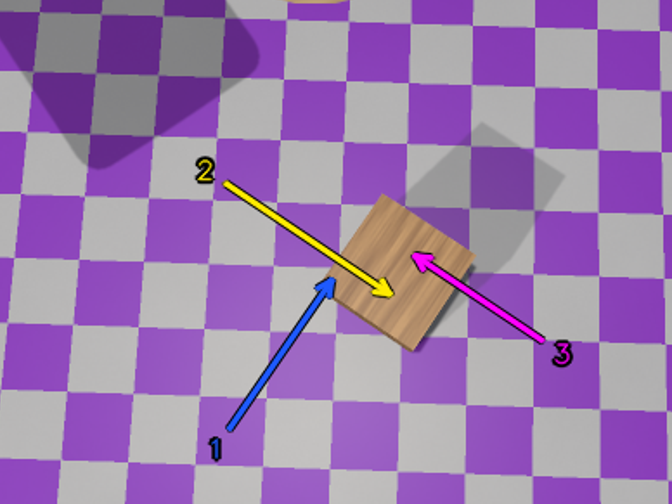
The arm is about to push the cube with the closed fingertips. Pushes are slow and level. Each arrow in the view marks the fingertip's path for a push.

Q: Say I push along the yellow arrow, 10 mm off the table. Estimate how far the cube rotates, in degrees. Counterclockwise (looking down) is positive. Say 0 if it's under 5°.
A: 42
